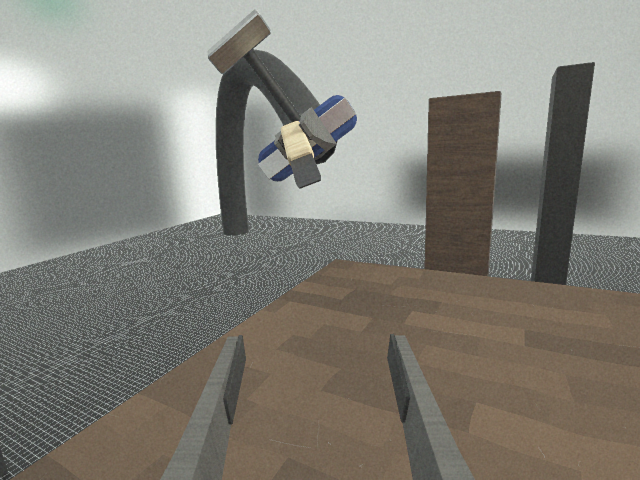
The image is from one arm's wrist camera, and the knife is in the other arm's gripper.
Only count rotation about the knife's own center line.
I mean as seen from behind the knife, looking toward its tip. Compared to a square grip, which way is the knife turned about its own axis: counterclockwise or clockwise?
counterclockwise
